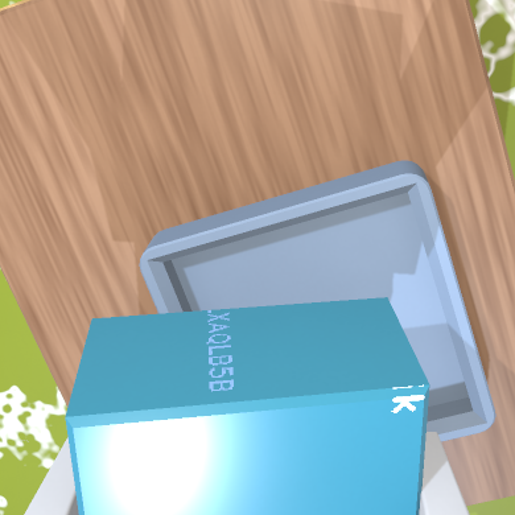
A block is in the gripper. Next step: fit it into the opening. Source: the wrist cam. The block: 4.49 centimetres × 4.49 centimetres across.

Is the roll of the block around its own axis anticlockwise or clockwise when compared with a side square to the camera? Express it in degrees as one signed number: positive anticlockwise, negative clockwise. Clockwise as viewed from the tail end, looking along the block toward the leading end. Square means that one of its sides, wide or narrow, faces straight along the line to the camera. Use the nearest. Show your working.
Across its leading end, its midline runs from (112, 436) to (375, 411)
Square to the camera, that would run from (113, 440) to (375, 406)
So it's rolled about 3° clockwise
Final answer: -3
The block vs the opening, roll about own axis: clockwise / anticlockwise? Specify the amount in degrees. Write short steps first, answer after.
Across its leading end, its midline runs from (112, 436) to (375, 411)
Matched to the opening, that would run from (123, 468) to (370, 379)
So it's rolled about 18° clockwise
Final answer: 18 degrees clockwise
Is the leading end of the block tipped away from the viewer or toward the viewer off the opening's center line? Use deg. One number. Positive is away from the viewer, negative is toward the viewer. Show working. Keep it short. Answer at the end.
If it were straight, the block would be seen about 38° from end-on
It's seen about 40° from end-on
Its tail end leans 40 - 38 = 2° away from the viewer, so its leading end points toward the viewer
Final answer: -2
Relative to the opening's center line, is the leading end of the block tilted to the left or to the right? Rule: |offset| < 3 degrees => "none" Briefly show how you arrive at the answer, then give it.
Leading end at (247, 423)
10 mm back along its center line: (251, 469)
If it were straight, that would be at (238, 466)
The difference has a component of 12.5 px to the right
At about 6.64 px/mm, that's 12.5 / 6.64 = 1.9 mm
Its tail end leans asin(1.9 / 10) = 11° that way, so its leading end points to the left
Final answer: Left
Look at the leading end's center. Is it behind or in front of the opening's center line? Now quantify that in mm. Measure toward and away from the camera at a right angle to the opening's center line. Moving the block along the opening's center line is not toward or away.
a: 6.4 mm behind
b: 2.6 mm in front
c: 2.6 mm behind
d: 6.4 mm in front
a
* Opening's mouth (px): (321, 343)
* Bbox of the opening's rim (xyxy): [160, 195, 475, 471]
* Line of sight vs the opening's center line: 32 degrees
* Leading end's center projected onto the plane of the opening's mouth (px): (258, 366)
